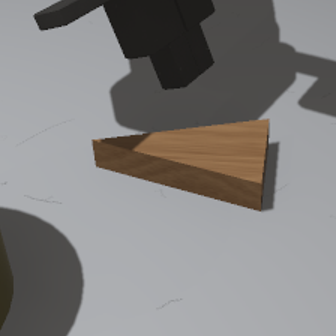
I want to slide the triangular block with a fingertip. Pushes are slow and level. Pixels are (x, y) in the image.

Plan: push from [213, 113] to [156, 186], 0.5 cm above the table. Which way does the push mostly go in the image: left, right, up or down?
down

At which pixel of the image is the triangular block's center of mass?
[207, 159]

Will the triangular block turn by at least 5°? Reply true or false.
true
